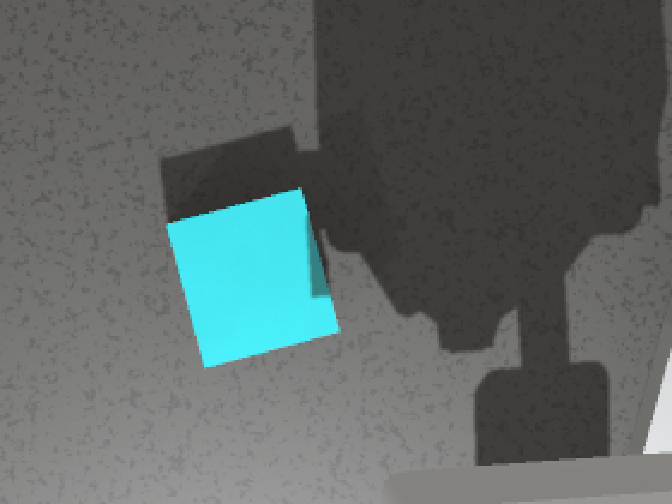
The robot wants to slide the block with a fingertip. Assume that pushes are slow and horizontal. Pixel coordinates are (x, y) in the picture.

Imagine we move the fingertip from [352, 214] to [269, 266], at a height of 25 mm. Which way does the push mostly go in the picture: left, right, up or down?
left

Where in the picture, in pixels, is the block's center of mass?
[250, 276]

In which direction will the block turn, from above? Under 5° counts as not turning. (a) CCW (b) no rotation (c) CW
b
